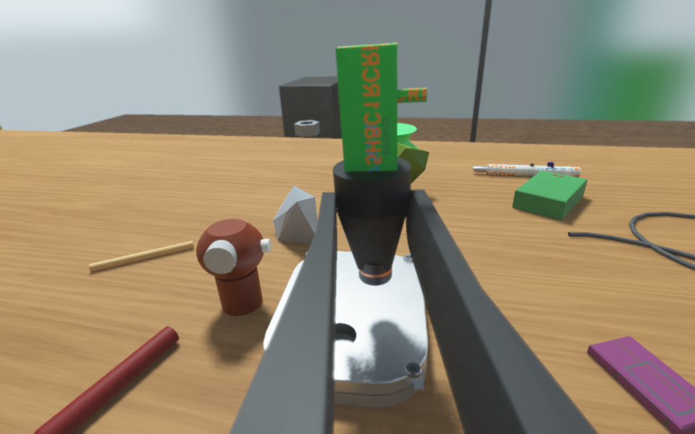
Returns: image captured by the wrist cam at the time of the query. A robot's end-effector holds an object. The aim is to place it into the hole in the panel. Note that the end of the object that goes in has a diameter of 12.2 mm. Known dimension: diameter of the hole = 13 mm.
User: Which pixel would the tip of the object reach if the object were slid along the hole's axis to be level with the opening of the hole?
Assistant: (375, 311)

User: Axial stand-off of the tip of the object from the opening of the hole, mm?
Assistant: 17 mm

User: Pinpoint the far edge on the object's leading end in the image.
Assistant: (374, 267)

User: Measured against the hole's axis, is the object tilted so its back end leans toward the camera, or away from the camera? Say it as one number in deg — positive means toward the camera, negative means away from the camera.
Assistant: 0.3

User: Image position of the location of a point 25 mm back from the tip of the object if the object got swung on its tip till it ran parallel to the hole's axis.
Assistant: (375, 214)

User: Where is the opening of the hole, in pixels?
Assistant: (338, 335)

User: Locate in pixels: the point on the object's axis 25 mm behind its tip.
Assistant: (373, 214)

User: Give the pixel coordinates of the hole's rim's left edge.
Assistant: (320, 335)

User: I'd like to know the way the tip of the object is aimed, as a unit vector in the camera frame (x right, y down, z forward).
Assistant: [0.06, 0.89, 0.45]

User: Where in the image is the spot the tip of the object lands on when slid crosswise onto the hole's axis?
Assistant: (336, 297)

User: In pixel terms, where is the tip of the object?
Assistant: (375, 276)

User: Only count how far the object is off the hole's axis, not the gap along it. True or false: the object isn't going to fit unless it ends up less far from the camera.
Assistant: True

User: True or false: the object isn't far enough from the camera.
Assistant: False
